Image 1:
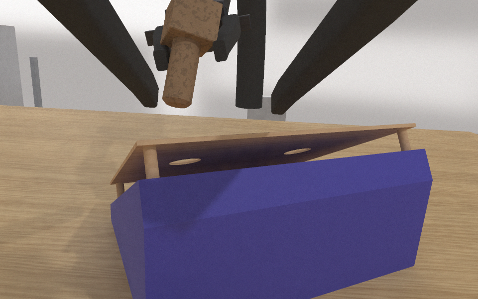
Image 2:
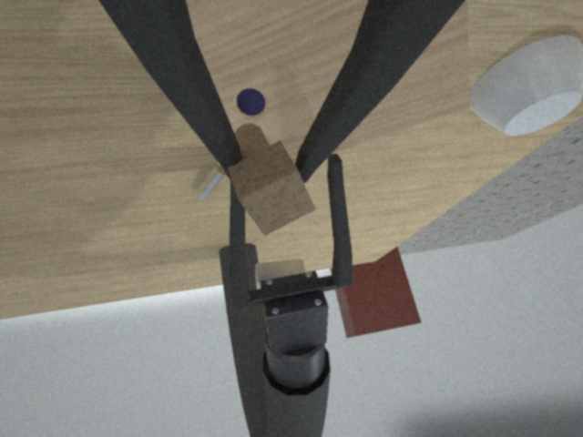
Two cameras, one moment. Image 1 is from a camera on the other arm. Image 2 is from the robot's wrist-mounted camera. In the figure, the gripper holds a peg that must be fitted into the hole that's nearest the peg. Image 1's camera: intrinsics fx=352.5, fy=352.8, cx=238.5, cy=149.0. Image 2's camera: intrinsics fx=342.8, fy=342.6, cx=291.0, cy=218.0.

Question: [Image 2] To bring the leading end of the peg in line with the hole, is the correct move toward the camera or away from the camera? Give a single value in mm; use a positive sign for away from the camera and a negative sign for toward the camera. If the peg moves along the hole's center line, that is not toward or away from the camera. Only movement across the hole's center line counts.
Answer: -4.6

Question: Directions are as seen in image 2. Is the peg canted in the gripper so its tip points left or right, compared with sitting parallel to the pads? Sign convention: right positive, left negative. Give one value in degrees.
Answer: -17

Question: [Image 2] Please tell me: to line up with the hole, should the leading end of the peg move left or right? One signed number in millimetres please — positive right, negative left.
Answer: -0.7
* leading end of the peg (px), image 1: (176,105)
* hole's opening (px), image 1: (184,157)
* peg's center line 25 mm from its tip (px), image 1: (184,61)
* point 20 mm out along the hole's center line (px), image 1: (179,121)
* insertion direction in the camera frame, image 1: [0.16, 0.97, -0.16]
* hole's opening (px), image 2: (250,103)
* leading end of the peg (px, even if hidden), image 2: (247,135)
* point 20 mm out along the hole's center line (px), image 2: (248,119)
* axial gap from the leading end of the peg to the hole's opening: 28.2 mm
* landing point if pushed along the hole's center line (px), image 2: (250,111)
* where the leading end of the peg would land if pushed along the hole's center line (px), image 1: (183,156)

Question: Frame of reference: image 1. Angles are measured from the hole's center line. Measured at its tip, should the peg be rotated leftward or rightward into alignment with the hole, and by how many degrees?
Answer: Rightward, 17°

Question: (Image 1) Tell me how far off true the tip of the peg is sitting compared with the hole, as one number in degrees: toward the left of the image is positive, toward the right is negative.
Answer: 17°
